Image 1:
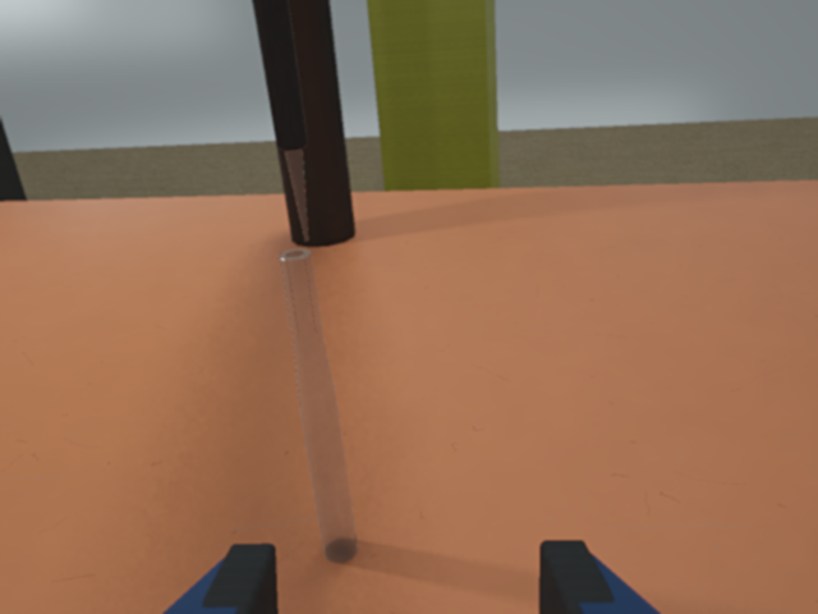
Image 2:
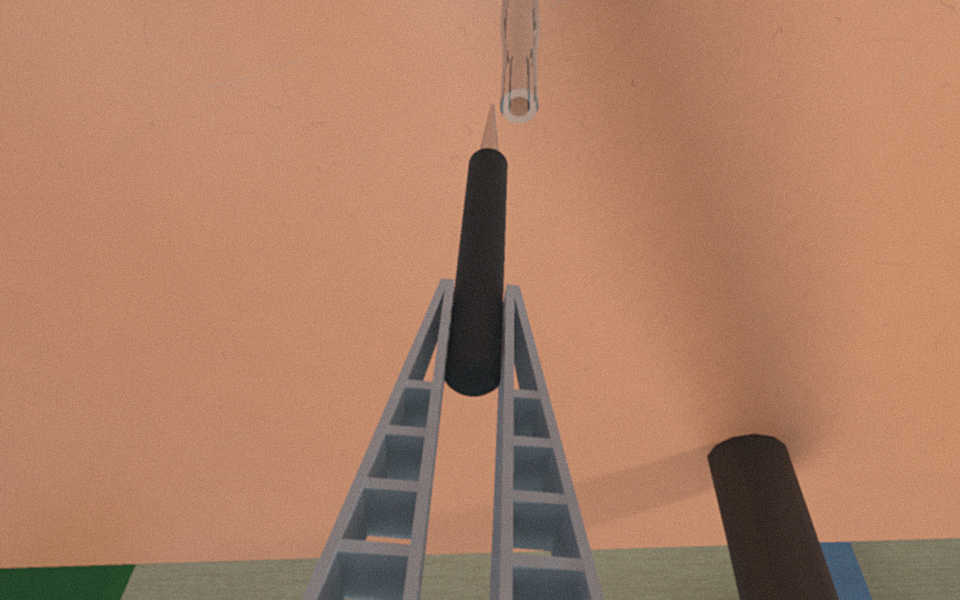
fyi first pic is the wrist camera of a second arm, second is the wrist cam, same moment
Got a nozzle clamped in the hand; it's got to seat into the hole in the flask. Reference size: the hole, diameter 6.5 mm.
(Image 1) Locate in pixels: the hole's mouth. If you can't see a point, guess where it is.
(294, 253)
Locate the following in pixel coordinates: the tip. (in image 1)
(306, 240)
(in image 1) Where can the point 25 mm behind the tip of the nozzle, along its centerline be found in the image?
(296, 167)
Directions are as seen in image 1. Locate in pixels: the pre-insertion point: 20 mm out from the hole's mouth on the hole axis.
(286, 198)
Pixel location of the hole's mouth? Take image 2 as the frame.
(519, 106)
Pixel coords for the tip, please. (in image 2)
(492, 105)
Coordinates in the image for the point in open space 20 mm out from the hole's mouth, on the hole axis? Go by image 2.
(518, 140)
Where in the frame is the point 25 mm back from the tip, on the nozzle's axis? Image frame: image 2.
(489, 150)
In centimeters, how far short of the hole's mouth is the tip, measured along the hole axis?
0.6 cm
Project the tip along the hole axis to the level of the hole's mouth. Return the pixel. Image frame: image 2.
(493, 95)
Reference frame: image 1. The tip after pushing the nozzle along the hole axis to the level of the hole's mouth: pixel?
(309, 258)
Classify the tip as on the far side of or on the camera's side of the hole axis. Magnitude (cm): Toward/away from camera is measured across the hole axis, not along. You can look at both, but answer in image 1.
0.7 cm to the camera's side
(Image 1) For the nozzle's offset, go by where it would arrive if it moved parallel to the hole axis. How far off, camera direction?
7 mm too close to the camera.
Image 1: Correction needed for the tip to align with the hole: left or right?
left
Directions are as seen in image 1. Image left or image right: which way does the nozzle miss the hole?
Image right
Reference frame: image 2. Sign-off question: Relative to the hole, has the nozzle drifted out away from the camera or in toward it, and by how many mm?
In toward the camera, 3 mm
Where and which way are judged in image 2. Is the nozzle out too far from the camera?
No
